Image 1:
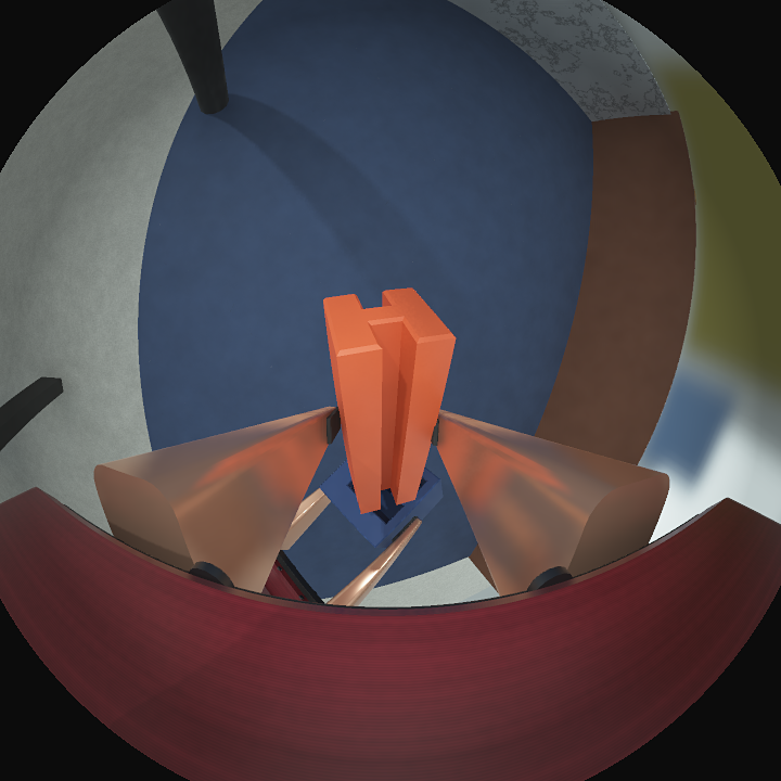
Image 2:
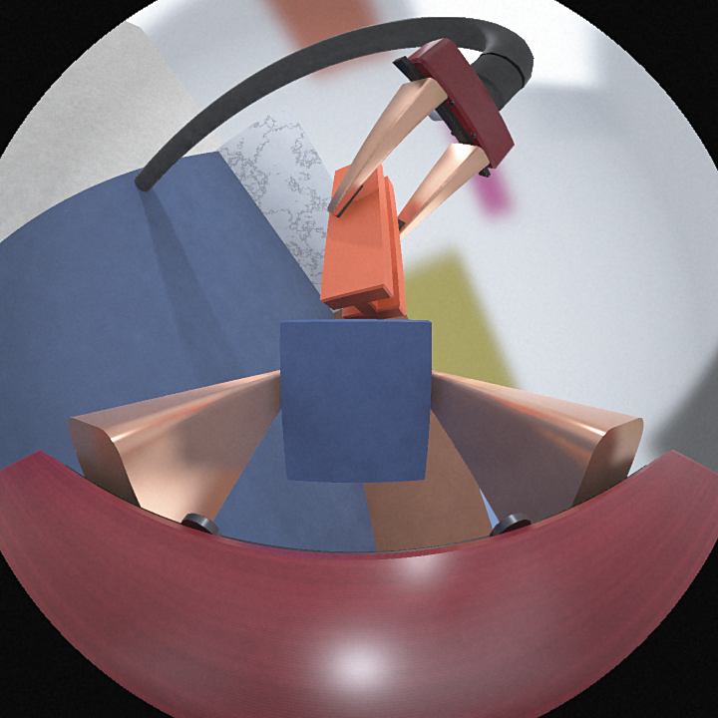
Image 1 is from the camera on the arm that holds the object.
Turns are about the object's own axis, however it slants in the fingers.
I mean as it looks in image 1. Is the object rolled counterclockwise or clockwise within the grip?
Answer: counterclockwise
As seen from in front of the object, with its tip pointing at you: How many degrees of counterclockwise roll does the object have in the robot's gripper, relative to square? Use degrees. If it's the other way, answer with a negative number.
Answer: -17
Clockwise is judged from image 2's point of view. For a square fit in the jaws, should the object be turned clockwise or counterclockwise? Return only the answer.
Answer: counterclockwise
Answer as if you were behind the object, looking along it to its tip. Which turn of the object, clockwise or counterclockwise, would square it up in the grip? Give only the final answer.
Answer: clockwise
